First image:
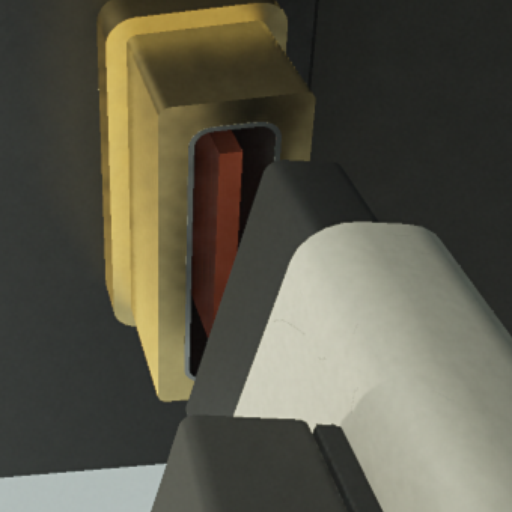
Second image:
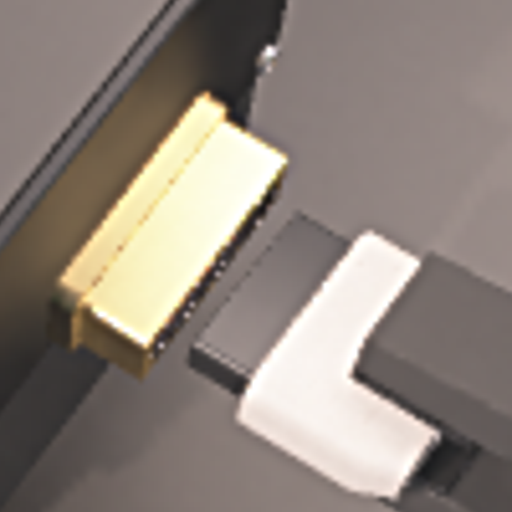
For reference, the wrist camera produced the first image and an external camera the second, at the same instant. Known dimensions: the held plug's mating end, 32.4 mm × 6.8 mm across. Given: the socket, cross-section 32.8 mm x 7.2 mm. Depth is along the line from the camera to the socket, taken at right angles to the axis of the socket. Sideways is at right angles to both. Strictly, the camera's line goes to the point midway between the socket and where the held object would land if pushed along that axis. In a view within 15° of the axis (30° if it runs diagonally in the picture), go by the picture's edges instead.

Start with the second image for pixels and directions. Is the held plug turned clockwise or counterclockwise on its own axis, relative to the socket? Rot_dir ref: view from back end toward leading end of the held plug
clockwise
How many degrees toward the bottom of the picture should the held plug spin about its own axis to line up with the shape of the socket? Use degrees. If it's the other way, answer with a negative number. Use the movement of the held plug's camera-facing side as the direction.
12
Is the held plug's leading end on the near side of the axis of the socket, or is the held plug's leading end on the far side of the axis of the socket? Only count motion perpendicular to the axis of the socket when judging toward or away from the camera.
far side
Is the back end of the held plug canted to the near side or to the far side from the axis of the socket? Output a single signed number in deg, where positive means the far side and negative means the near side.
1
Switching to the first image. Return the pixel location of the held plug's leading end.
x=257, y=298
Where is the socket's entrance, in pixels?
x=229, y=262
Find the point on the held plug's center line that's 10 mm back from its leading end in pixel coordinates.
x=301, y=391
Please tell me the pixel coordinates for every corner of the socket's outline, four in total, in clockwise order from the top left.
x=194, y=133, x=276, y=124, x=258, y=373, x=188, y=379
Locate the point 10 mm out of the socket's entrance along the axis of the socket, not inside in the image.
x=266, y=348
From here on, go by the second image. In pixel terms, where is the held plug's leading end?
x=242, y=286
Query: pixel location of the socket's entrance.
x=214, y=269
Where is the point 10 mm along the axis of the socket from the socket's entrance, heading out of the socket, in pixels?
x=269, y=303
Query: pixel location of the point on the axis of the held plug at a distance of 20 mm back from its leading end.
x=354, y=355
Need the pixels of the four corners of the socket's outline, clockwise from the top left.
x=274, y=180, x=269, y=202, x=153, y=359, x=156, y=338
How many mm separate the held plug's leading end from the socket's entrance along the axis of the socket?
5 mm
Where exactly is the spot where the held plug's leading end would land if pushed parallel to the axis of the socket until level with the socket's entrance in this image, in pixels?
x=215, y=270
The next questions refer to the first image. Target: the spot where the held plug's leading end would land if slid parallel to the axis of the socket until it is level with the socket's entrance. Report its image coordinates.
x=239, y=258
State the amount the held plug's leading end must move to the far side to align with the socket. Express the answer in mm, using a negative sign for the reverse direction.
0
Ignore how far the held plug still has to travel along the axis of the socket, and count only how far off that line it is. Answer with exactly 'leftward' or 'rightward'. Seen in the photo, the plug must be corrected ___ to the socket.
leftward
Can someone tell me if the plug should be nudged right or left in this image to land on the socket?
It should be nudged left.
